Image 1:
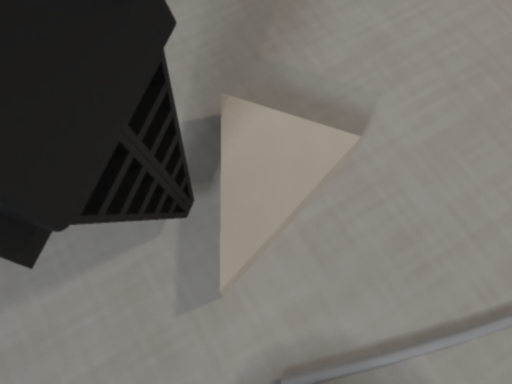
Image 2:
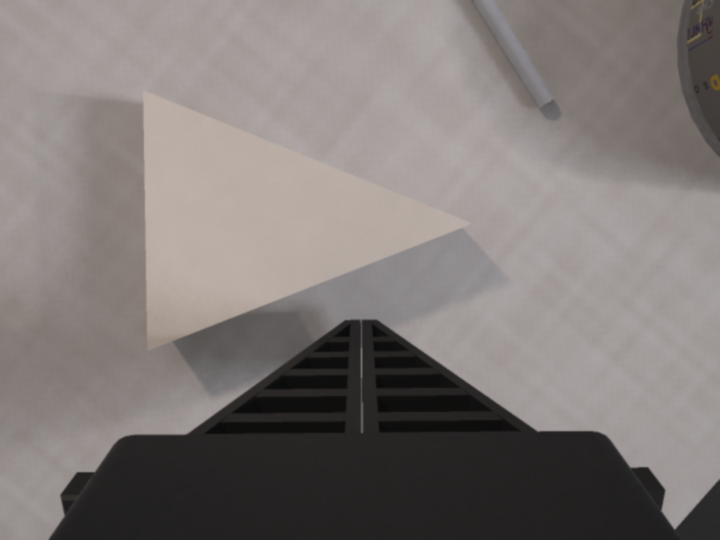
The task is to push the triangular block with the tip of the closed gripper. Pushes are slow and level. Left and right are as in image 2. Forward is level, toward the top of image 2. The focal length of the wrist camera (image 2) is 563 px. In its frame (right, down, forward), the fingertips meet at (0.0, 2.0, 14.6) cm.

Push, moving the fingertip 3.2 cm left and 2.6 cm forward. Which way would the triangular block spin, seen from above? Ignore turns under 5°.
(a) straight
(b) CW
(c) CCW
b

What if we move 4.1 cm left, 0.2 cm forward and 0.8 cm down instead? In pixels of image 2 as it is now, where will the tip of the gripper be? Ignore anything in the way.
(210, 333)

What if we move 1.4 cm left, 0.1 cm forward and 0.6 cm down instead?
(309, 341)

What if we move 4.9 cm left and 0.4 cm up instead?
(167, 351)

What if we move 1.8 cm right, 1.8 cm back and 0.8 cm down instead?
(426, 407)

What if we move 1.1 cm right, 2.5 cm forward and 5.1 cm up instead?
(427, 261)
